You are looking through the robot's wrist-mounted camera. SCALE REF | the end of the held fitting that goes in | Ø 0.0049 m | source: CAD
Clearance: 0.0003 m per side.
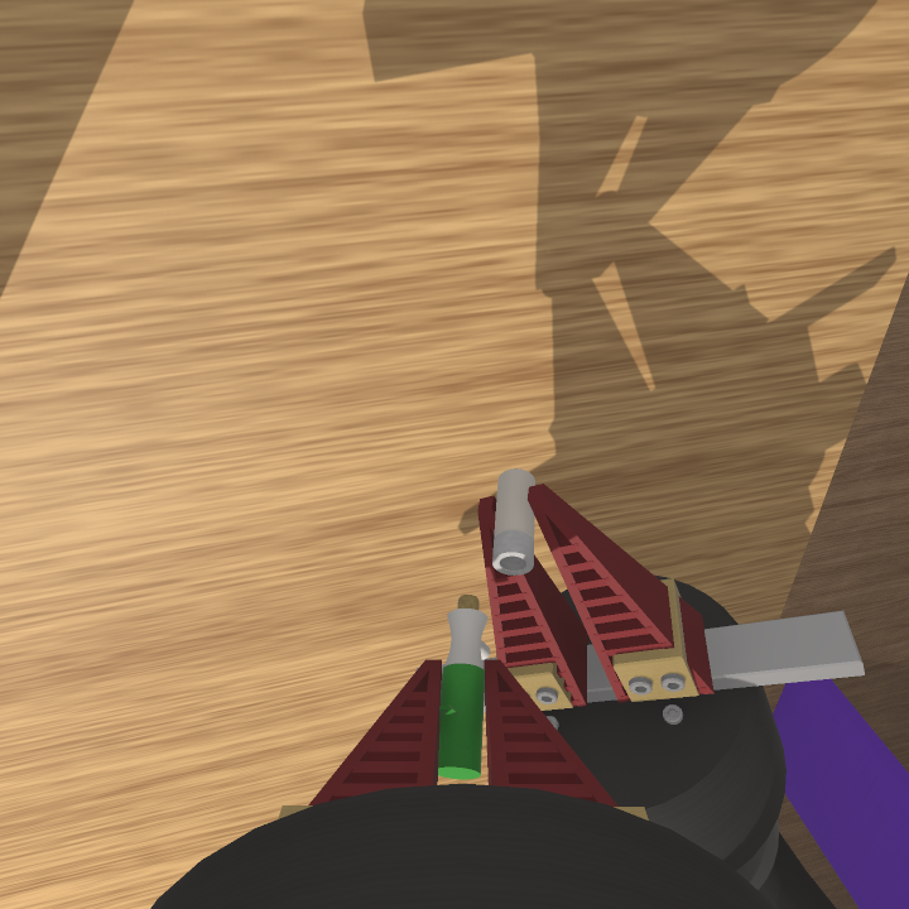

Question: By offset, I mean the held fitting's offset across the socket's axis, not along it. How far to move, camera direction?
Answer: 15.5 mm toward the camera.
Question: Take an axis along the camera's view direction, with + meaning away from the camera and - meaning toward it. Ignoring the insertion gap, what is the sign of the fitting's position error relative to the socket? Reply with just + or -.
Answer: +
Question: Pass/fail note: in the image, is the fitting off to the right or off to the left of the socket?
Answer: Off to the left
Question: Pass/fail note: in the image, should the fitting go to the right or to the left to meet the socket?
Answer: To the right
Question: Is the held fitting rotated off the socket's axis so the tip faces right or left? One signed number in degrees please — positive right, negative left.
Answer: -1
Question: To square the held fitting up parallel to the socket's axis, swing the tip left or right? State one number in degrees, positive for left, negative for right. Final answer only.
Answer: -1
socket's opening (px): (512, 564)
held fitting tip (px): (468, 598)
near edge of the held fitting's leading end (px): (468, 594)
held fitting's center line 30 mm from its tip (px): (459, 733)
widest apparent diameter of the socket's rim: 26 px
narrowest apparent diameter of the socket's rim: 14 px
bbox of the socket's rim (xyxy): [499, 556, 526, 571]
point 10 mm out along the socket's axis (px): (511, 605)
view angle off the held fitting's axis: 63 degrees
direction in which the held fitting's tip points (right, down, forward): [0.07, -0.77, 0.63]
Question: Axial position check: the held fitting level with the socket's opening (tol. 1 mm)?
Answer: yes
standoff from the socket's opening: 0.3 mm
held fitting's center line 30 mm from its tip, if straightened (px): (456, 730)
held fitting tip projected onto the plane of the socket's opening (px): (468, 597)
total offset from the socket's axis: 18.1 mm
